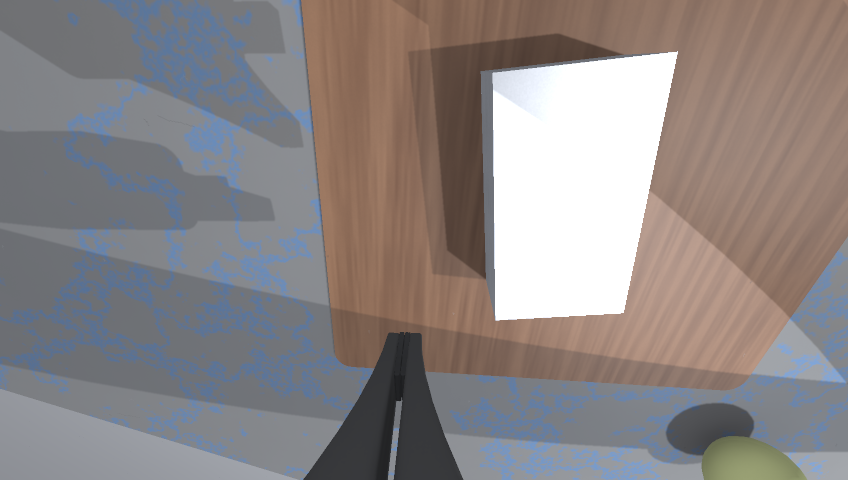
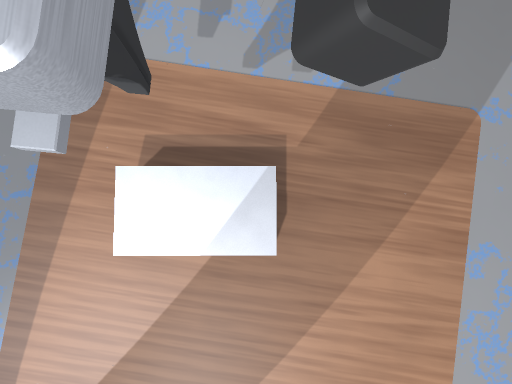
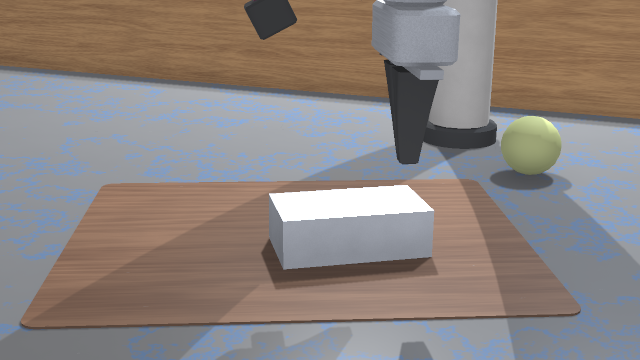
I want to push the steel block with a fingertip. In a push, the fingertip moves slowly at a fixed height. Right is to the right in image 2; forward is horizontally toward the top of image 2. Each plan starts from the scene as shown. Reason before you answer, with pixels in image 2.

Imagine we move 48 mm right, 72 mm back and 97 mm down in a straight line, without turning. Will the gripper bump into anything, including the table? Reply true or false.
Path of the gripper's tip: (140, 84) to (236, 212)
Height above the table: 89 mm to -8 mm
After 70 mm, a finger hits the steel block at (194, 166).
Answer: true

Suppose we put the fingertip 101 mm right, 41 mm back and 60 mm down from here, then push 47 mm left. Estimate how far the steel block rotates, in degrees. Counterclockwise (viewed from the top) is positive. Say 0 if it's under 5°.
Center of mass: (200, 210)
Path: (303, 171) to (241, 171)
Looking along the push, its line passes 29 mm right of the center of mass.
Pushing on the right turns it counterclockwise.
Answer: 12

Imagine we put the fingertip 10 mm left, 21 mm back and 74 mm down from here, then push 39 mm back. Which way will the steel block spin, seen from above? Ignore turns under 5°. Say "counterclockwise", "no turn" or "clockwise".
Center of mass: (200, 210)
Path: (162, 149) to (161, 198)
Looking along the push, its line passes 31 mm right of the center of mass.
Pushing on the right turns it counterclockwise.
Answer: counterclockwise
